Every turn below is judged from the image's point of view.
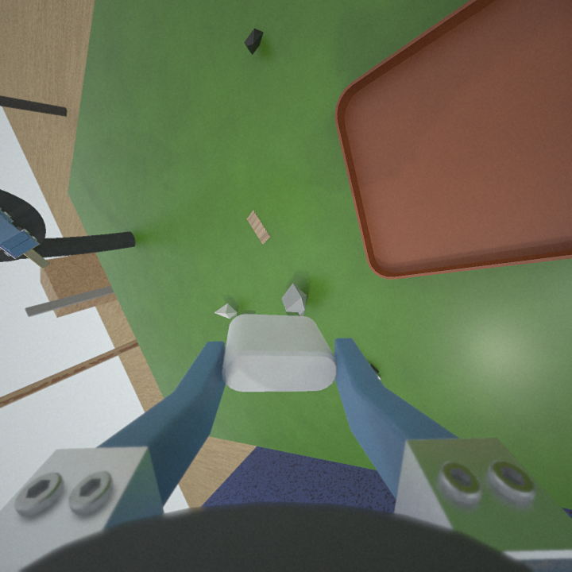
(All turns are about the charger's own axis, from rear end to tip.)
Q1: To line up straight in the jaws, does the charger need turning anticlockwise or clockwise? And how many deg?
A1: anticlockwise, 7°
